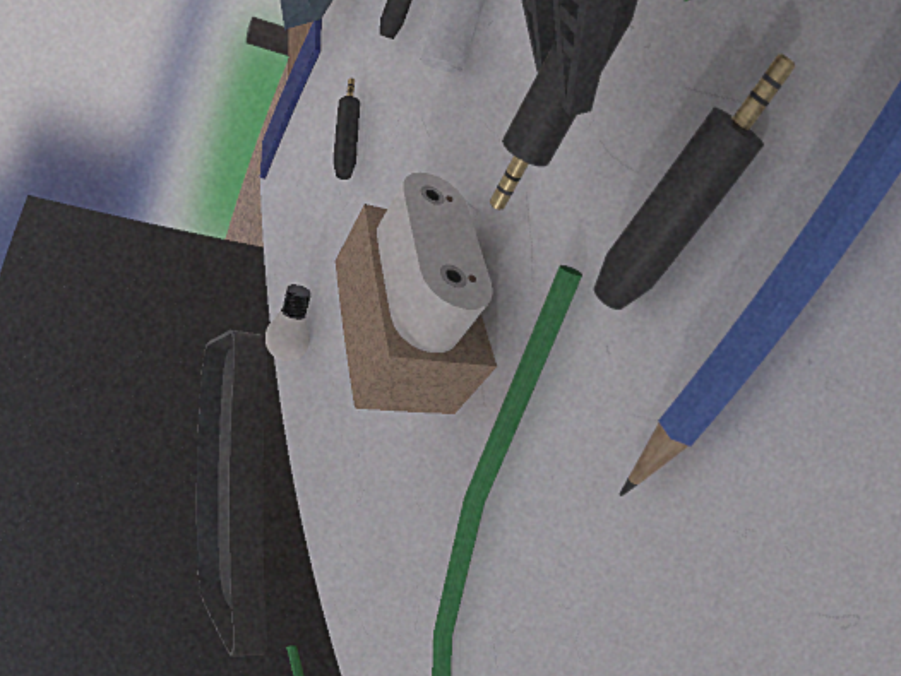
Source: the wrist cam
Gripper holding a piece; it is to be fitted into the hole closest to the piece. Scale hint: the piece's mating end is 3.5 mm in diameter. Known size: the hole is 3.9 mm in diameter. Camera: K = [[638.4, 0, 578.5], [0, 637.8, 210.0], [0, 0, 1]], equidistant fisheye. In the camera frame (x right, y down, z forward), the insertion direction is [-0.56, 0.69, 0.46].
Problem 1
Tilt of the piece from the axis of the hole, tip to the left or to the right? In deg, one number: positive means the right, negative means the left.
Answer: 6
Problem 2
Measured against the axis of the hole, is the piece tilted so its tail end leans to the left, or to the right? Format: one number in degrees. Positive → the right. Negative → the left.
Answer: -6
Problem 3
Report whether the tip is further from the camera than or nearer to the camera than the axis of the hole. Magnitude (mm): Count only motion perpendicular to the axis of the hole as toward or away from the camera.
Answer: 1 mm further
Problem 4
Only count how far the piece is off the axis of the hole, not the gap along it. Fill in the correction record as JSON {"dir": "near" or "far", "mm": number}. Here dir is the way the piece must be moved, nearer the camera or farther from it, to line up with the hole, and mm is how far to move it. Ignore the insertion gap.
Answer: {"dir": "near", "mm": 1}
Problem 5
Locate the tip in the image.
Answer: x=496, y=206
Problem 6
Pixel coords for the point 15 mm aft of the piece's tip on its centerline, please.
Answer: x=528, y=147
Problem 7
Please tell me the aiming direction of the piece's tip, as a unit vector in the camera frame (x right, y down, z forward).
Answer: [-0.48, 0.78, 0.41]
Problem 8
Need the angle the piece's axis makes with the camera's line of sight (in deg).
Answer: 62
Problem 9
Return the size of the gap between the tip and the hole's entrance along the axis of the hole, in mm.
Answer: 20
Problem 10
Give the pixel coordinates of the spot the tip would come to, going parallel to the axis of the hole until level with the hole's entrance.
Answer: x=451, y=269
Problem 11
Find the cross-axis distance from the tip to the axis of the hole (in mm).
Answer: 2
